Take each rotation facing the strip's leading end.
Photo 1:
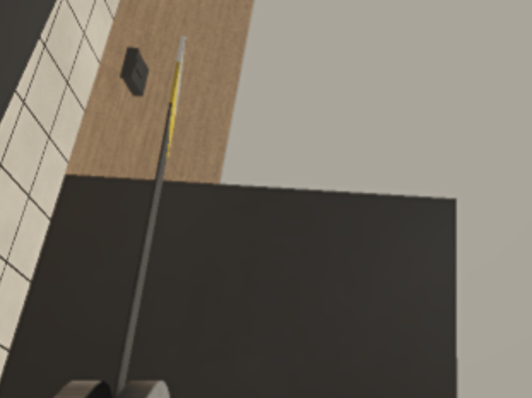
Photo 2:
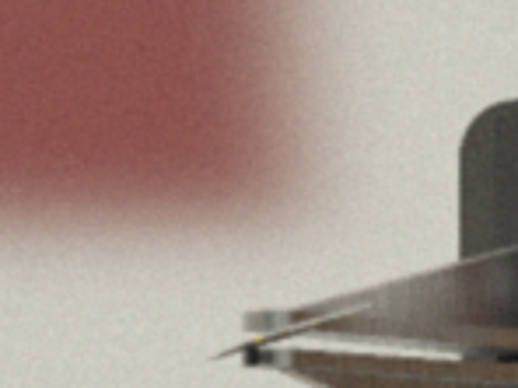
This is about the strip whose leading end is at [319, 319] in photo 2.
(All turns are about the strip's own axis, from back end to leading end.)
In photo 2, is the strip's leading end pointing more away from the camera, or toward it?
toward
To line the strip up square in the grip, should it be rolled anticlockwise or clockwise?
clockwise
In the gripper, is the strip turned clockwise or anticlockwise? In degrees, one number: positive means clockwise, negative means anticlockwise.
-16.4
